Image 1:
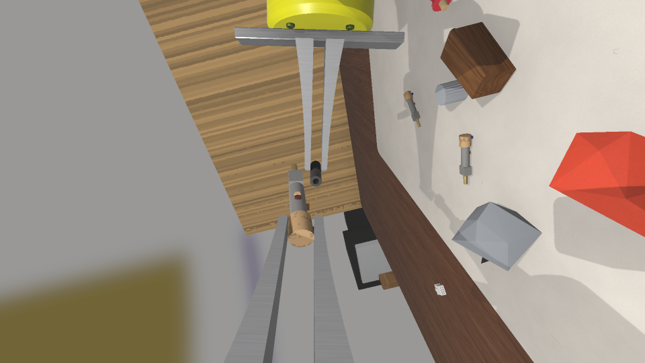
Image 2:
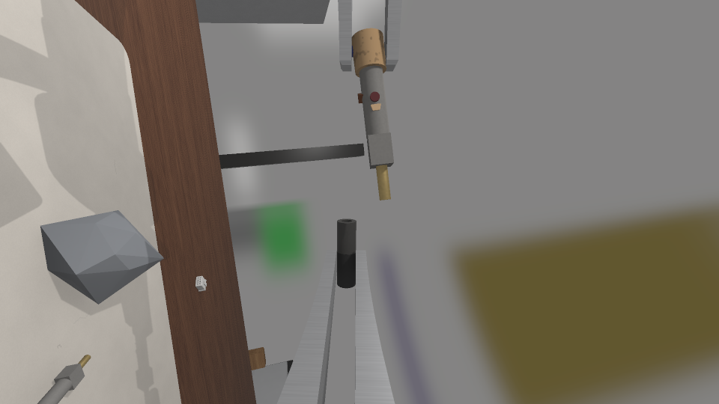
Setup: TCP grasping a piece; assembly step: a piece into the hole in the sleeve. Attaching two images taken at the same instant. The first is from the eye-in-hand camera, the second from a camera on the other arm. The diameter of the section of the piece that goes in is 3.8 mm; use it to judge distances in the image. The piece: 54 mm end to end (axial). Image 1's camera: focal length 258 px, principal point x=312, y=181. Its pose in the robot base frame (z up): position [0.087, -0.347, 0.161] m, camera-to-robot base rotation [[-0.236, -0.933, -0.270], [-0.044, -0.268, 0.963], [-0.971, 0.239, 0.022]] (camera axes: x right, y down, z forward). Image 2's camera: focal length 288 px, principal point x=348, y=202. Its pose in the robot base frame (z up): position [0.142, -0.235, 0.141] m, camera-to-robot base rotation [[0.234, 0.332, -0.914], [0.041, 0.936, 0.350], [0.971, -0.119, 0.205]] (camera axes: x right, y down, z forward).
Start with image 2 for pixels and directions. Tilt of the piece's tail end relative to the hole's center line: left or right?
Left
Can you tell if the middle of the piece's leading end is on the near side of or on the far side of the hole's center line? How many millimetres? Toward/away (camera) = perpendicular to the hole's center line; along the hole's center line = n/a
Near side, 14.6 mm
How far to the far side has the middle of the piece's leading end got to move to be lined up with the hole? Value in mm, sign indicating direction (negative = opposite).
+14.6
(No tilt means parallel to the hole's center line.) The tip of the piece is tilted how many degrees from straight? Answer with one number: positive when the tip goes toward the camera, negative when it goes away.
+10.0°
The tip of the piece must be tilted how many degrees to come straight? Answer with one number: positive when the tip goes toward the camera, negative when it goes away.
-10.0°
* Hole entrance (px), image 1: x=315, y=181
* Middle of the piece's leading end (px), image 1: x=293, y=165
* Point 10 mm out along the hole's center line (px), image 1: x=316, y=188
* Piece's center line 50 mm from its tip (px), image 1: x=300, y=231
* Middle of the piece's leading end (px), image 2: x=385, y=199
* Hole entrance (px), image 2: x=346, y=220
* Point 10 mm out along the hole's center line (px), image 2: x=346, y=195
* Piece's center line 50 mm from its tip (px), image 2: x=368, y=50
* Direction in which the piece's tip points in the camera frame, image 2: [0.11, 0.99, -0.01]
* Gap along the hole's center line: 10.8 mm
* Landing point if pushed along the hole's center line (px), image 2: x=384, y=231
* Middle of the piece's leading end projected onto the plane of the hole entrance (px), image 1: x=295, y=158
